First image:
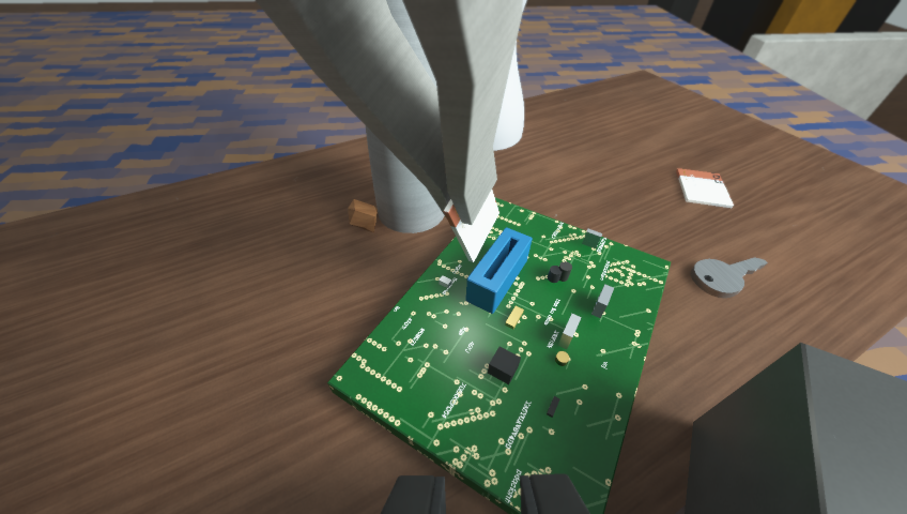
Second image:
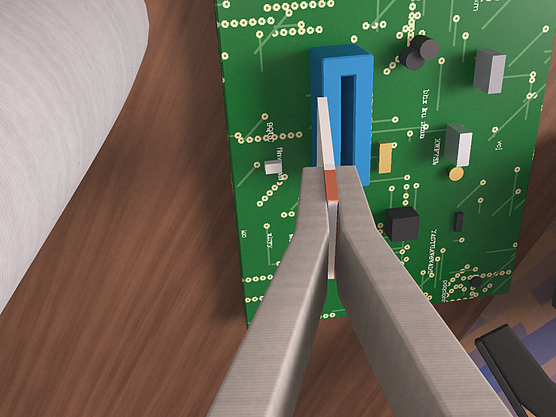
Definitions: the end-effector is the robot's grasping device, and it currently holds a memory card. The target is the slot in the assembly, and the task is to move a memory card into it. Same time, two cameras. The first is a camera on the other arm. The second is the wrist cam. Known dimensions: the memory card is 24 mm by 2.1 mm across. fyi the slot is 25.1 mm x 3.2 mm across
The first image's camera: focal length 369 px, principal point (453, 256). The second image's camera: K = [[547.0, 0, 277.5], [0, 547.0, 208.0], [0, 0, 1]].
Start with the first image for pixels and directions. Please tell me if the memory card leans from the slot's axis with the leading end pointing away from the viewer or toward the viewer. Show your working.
Leading end at (484, 236)
10 mm back along its center line: (478, 222)
If it were straight, that would be at (486, 217)
The difference has a component of 4.4 px toward the viewer
At about 1.77 px/mm, that's 4.4 / 1.77 = 2.5 mm
Its back end leans asin(2.5 / 10) = 14° that way, so its leading end points away from the viewer
So: away
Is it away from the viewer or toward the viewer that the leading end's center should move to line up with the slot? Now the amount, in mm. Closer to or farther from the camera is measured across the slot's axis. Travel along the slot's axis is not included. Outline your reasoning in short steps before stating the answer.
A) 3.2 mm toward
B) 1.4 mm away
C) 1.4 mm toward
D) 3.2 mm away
The first image: leading end at (484, 236), slot at (501, 256)
The second image: leading end at (321, 139), slot at (347, 126)
Let g be the gap along the axis, d the offset away from the first image's camera, and s the offset to the right in the first image
s ≈ -7.6 mm
In the first image it looks 6.8 mm out along the axis: 0.69 g + 0.72 d + 0.03 s = 6.8
In the second image it looks -1.8 mm out along the axis: 0.42 g - 0.88 d + 0.25 s = -1.8
Solving: g = 6.9 mm, d = 3.2 mm
So: A
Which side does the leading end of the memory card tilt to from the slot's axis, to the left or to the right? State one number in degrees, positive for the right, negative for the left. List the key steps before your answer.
Leading end at (484, 236)
10 mm back along its center line: (478, 222)
If it were straight, that would be at (486, 217)
The difference has a component of 7.1 px to the left
At about 2.69 px/mm, that's 7.1 / 2.69 = 2.6 mm
Its back end leans asin(2.6 / 10) = 15° that way, so its leading end points to the right
So: 15
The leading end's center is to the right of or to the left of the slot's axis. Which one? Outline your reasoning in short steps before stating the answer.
Leading end at (484, 236), slot at (501, 256)
Gap along the axis ≈ 6.9 mm
Pushed straight in, it lands at (483, 248)
Its miss has a component of 19.1 px to the left
Scale that way ≈ 2.49 px/mm
Offset = 19.1 / 2.49 = 7.7 mm
So: left
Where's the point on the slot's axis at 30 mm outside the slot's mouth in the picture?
(511, 196)
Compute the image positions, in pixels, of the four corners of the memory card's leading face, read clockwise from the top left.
(494, 212), (499, 213), (473, 262), (468, 261)
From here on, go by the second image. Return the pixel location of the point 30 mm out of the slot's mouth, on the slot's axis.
(387, 174)
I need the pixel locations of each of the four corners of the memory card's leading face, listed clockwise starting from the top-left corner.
(317, 96), (326, 96), (324, 175), (316, 176)
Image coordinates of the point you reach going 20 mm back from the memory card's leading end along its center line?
(327, 199)
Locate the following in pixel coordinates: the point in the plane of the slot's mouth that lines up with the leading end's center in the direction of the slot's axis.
(315, 129)
